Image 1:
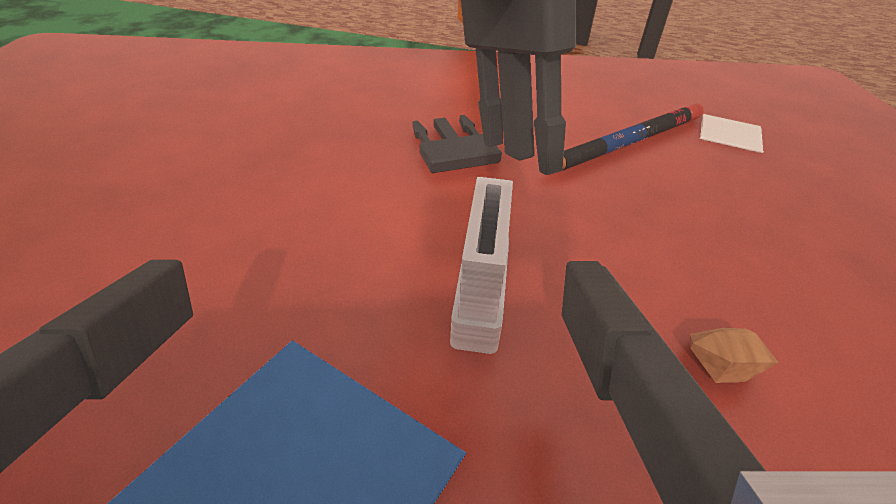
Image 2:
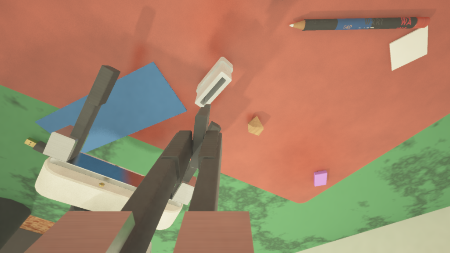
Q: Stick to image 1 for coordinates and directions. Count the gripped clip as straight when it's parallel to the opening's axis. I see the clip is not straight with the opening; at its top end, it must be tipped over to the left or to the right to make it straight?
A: It must be tipped to the right.
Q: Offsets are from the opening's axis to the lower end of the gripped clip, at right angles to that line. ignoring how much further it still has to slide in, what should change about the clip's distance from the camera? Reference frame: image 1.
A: make it farther
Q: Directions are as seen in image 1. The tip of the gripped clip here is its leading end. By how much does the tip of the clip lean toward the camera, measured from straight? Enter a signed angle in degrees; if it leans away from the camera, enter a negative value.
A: 12°
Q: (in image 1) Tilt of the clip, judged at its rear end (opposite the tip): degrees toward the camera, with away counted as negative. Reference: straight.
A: -12°
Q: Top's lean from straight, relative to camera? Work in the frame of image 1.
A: 12° away from the camera.
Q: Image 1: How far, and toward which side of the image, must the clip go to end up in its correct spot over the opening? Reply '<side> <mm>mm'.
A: left 6.0mm
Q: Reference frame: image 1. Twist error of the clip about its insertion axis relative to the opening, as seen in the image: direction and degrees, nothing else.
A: counterclockwise 32°
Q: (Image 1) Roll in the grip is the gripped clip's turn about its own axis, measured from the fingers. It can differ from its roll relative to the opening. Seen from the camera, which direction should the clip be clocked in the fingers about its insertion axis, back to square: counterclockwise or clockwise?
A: counterclockwise
